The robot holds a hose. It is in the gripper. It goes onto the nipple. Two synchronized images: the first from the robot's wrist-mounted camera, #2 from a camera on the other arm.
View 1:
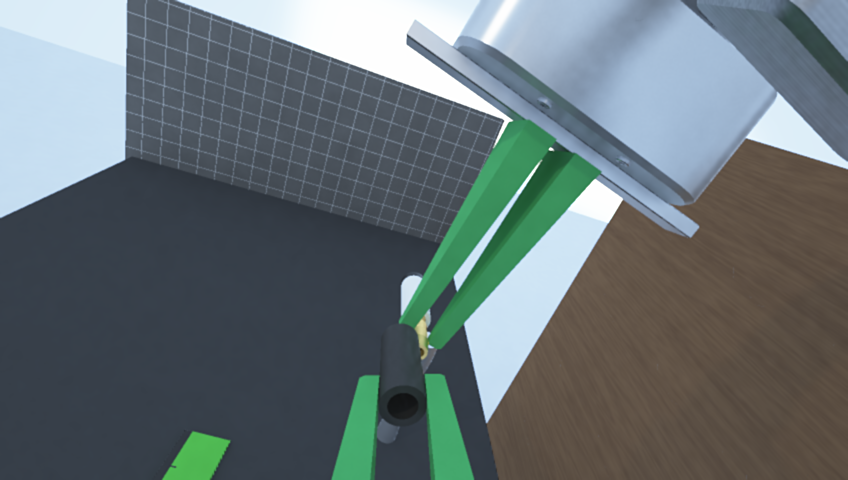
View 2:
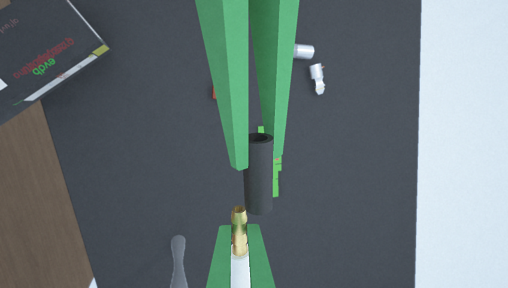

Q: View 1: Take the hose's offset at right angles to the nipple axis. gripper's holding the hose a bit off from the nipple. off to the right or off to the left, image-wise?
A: to the left
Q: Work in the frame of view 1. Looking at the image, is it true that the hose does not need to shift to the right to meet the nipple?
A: No
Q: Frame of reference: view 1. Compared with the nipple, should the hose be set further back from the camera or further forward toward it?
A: Further back
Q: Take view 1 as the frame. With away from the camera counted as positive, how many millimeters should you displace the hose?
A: 8 mm
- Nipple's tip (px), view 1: (418, 352)
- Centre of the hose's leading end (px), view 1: (399, 339)
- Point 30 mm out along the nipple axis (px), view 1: (422, 402)
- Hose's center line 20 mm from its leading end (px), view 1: (401, 370)
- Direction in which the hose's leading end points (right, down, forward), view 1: [-0.08, -0.28, 0.96]
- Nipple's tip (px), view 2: (238, 209)
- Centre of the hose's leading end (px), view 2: (258, 206)
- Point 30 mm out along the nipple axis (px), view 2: (237, 157)
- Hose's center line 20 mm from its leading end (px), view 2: (258, 172)
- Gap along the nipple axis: 3 mm
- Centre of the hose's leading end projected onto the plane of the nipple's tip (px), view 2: (258, 210)
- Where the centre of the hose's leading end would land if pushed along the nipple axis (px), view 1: (399, 336)
